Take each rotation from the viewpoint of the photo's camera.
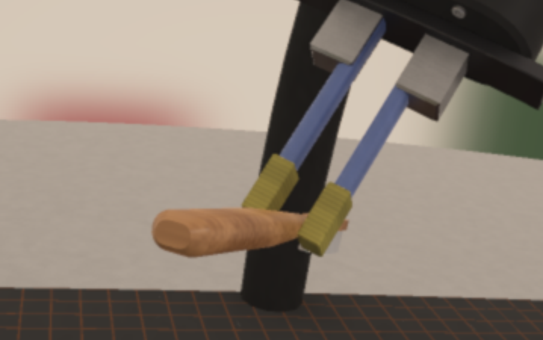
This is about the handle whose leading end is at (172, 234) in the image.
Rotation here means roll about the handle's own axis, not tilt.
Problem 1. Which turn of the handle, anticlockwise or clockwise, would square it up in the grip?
Clockwise
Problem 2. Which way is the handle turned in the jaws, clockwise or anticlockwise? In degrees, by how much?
12° anticlockwise
